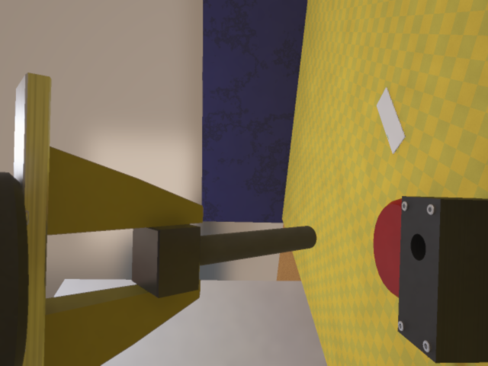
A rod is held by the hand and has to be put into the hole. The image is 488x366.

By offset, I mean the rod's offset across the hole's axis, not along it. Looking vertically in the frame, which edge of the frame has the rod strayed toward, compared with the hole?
The top edge
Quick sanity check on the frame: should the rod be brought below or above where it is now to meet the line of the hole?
Below
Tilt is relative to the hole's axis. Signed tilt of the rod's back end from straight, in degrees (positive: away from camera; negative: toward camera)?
-35°
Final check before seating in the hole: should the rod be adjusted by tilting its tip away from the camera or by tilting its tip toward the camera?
It should be adjusted by tilting its tip 35° toward the camera.
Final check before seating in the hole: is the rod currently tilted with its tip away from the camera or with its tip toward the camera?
It is tilted with its tip 35° away from the camera.
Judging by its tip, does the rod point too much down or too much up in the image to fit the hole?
up
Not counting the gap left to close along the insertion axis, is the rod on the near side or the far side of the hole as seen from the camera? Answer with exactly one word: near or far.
near
